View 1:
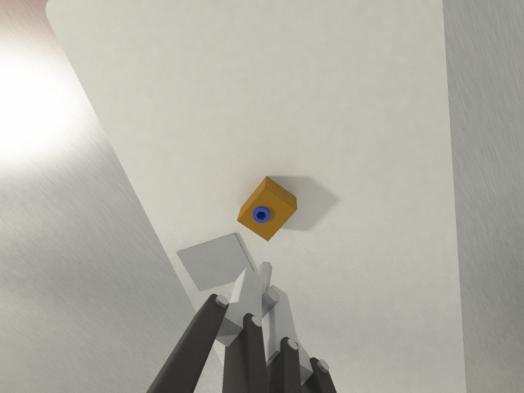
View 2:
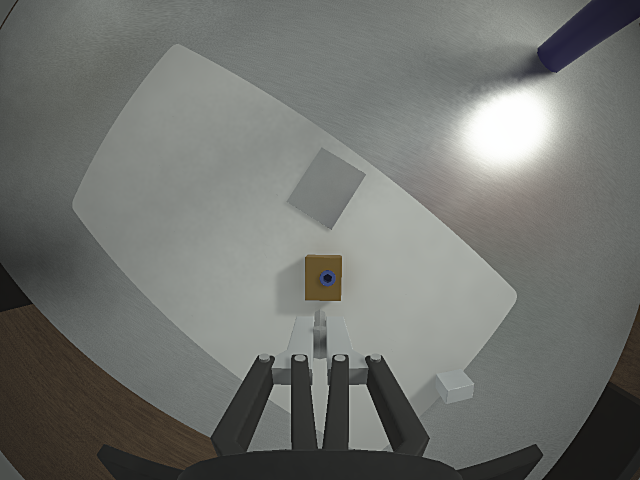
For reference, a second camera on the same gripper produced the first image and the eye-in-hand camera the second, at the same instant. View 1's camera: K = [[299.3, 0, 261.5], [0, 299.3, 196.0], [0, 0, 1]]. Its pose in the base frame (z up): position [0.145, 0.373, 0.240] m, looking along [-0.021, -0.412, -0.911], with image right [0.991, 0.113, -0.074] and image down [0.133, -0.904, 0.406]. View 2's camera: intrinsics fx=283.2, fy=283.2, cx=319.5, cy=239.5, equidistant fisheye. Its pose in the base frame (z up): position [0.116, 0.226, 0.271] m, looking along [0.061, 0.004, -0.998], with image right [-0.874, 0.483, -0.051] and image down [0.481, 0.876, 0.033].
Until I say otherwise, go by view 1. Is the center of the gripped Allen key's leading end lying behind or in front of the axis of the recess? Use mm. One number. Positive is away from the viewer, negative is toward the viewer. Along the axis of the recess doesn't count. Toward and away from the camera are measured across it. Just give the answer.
-7.7

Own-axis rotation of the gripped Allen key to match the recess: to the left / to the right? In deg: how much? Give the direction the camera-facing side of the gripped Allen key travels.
Hard to tell from this view: somewhere between 17.0° left and 12.0° right. I'd look again from closer, or from another side.

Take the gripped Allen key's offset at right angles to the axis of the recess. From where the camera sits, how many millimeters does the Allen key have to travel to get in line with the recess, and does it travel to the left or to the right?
7.6 mm, to the left

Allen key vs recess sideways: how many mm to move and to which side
7.6 mm, left

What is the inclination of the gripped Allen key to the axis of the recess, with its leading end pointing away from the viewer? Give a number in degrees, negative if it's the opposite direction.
1.4
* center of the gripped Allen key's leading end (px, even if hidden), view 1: (266, 266)
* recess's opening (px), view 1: (261, 215)
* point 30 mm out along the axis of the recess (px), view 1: (258, 235)
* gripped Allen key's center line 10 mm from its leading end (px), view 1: (264, 277)
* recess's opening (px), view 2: (327, 278)
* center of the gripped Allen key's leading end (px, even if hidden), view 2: (320, 314)
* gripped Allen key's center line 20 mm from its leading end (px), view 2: (320, 325)
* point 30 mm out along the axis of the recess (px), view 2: (326, 285)
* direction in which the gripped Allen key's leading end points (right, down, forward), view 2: [0.00, -0.03, 1.00]
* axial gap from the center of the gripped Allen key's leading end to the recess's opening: 74.0 mm
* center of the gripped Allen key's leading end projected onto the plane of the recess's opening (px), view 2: (324, 290)
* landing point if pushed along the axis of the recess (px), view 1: (271, 208)

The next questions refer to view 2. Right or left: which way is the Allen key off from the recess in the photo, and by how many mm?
Left, 2.9 mm

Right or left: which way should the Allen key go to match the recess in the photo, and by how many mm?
Right, 2.9 mm
